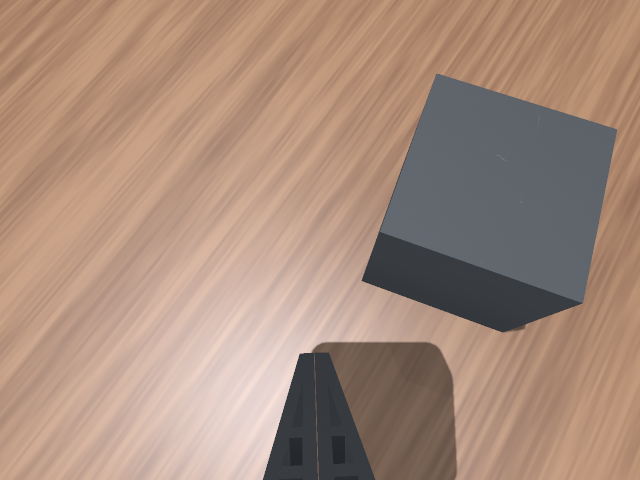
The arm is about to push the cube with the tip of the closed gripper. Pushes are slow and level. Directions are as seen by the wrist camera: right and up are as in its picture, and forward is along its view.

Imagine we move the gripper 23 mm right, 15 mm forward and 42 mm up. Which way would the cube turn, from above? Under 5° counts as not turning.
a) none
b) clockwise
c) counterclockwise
b

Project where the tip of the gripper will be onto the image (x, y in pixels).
[391, 217]

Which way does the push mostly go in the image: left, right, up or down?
up

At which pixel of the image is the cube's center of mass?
[472, 214]

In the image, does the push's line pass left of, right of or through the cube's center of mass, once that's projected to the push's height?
Left of it
